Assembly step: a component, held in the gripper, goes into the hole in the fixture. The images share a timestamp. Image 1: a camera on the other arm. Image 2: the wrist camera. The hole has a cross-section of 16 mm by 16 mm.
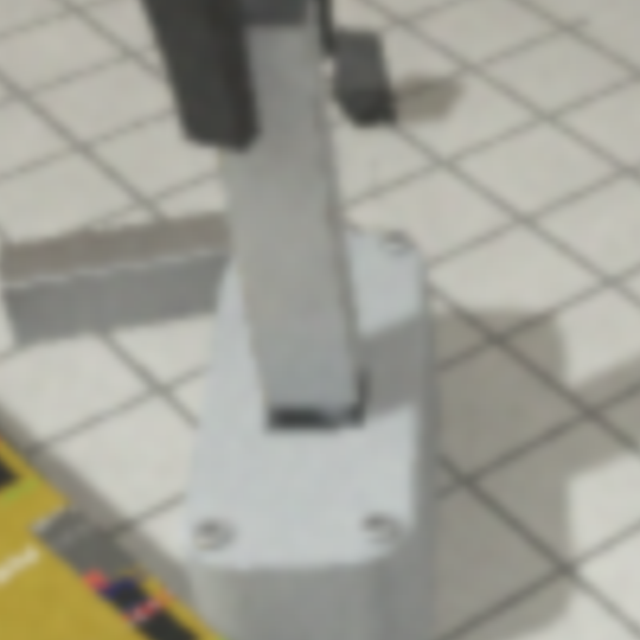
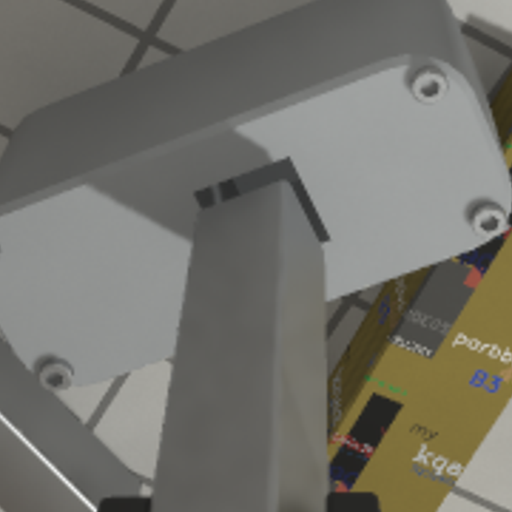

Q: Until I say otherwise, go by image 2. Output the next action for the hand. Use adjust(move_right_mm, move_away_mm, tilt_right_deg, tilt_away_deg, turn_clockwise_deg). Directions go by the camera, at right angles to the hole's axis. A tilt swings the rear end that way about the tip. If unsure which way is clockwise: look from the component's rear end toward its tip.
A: adjust(0.0, 0.0, 0, 0, 0)
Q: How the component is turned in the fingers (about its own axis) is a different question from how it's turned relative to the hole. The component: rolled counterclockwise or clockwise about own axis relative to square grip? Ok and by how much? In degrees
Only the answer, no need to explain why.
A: 22 deg counterclockwise
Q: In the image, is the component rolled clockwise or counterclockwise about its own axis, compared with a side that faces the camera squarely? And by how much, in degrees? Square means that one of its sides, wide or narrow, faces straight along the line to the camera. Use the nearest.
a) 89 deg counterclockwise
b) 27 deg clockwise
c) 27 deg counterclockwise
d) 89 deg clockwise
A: c
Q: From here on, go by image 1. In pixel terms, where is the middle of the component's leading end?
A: (313, 376)
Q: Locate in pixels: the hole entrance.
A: (317, 399)
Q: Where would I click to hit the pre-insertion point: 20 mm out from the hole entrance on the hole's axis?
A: (301, 299)
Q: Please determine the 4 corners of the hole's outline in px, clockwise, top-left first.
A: (272, 369), (369, 366), (364, 429), (263, 433)
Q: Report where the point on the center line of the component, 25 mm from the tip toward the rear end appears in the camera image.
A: (292, 246)
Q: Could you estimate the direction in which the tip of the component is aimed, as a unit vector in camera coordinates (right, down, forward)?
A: [0.01, 0.72, 0.69]
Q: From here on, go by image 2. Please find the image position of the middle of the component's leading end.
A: (261, 235)
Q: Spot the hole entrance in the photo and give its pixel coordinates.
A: (262, 216)
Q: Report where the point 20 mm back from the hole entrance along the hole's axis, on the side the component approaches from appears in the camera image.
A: (256, 302)
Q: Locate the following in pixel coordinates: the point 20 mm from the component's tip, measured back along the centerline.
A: (254, 326)
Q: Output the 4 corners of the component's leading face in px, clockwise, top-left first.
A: (194, 212), (287, 178), (327, 257), (235, 290)
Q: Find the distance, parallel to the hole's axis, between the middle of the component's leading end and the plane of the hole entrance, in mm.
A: 4.7 mm
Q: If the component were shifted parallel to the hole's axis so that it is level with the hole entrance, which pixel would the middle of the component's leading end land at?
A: (262, 216)
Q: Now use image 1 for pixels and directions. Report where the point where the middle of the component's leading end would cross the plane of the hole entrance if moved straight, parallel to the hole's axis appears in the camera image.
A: (317, 399)
